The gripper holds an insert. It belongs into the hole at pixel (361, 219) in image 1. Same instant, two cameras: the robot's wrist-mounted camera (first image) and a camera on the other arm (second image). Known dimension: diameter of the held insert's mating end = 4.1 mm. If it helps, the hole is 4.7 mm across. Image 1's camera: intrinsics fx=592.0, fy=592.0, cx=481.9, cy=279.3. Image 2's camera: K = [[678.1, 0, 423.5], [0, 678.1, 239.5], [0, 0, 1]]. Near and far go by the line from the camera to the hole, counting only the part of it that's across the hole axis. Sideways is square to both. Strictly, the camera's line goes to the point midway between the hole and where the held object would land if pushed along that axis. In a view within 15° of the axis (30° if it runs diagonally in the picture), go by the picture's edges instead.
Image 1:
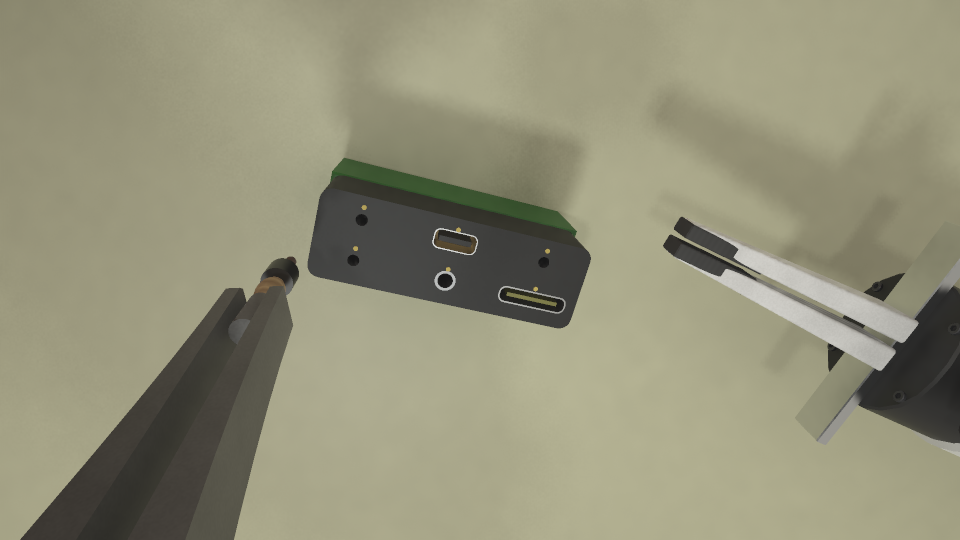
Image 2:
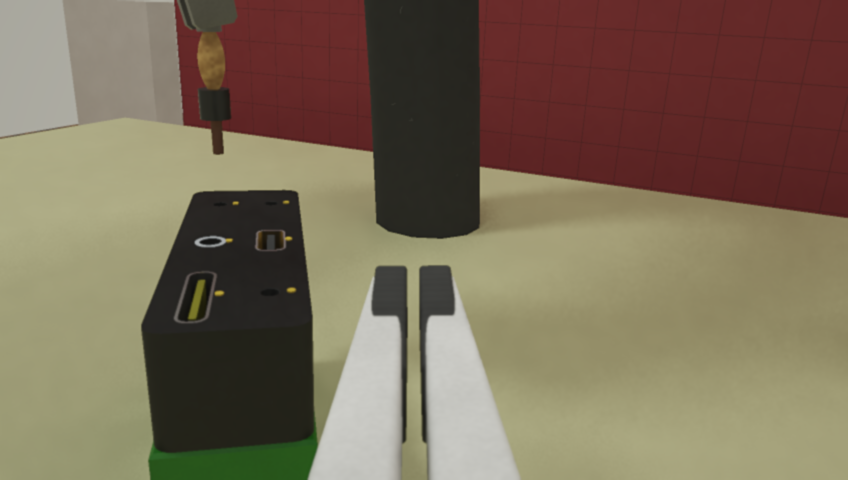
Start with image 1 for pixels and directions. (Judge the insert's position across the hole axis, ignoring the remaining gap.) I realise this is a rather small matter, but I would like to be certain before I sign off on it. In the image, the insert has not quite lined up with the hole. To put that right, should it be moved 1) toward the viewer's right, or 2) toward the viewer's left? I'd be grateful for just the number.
1
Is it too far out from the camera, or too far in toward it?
Too far out from the camera, 25 mm.
